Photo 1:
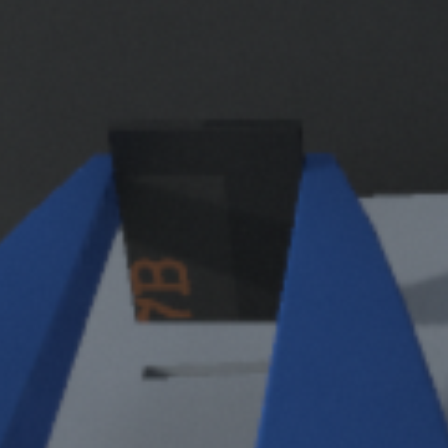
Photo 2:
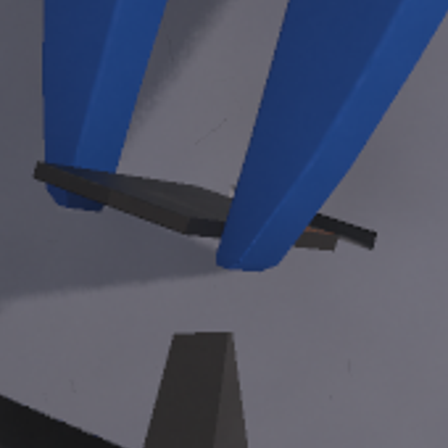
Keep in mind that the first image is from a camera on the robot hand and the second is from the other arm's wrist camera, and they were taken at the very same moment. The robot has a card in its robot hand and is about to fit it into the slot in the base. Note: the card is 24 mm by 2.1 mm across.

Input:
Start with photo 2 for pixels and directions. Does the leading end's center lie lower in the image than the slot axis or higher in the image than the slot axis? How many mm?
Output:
0 mm
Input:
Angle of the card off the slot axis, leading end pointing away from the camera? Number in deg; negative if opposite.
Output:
-1
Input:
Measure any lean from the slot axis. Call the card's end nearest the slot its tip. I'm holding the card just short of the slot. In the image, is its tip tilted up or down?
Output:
Down
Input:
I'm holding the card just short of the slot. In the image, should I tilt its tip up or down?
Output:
Up
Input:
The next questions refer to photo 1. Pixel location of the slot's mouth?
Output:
(231, 368)
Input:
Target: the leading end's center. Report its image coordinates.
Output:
(226, 318)
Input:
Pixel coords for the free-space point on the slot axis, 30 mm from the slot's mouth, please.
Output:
(204, 182)
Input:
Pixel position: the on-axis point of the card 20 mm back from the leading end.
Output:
(212, 200)
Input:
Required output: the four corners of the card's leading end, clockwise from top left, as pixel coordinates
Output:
(139, 313), (315, 312), (313, 323), (136, 324)
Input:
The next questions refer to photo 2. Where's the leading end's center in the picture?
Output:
(265, 217)
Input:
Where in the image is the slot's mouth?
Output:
(300, 217)
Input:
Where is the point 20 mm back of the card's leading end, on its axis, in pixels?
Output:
(171, 205)
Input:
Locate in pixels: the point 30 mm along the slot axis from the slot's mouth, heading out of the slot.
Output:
(167, 221)
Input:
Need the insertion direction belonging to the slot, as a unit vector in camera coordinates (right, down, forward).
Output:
[0.44, 0.03, 0.90]
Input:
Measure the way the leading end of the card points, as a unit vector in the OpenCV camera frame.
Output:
[0.46, 0.12, 0.88]
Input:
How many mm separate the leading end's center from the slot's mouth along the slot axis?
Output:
8 mm
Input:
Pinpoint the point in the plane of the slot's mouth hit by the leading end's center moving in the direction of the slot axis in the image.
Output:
(298, 216)
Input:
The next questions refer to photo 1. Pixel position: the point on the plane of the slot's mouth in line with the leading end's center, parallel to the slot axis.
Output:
(233, 368)
